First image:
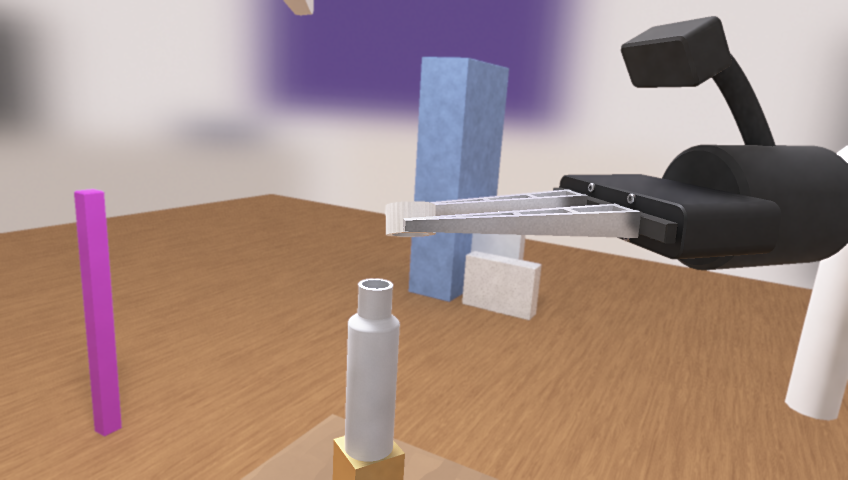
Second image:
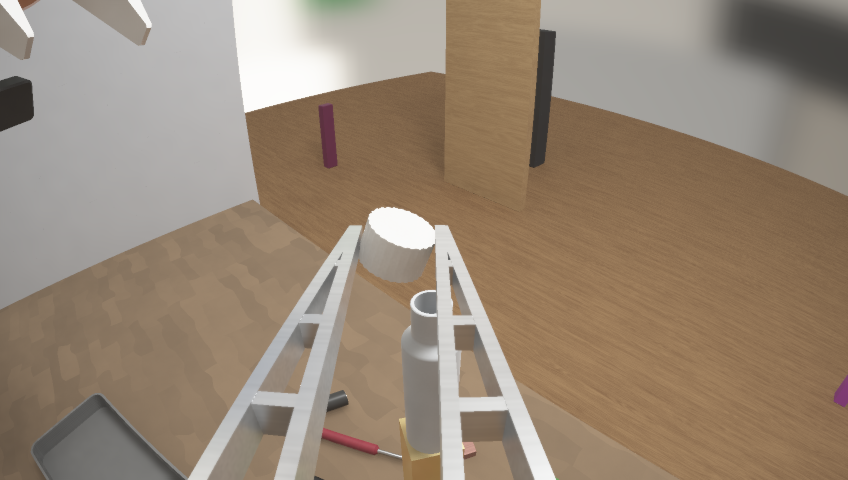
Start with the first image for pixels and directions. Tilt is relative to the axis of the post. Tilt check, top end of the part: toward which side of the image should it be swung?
Right
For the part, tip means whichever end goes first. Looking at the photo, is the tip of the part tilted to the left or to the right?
To the right.
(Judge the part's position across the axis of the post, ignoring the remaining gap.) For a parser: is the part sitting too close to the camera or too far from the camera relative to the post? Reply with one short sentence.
It is too close to the camera.
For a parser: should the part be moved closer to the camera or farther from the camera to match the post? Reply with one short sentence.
It should be moved farther from the camera.
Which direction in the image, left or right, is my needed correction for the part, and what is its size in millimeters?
Left, 15.3 mm
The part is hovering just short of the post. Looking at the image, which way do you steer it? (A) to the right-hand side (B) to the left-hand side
B
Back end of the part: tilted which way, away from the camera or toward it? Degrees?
Away from the camera, 19.3°
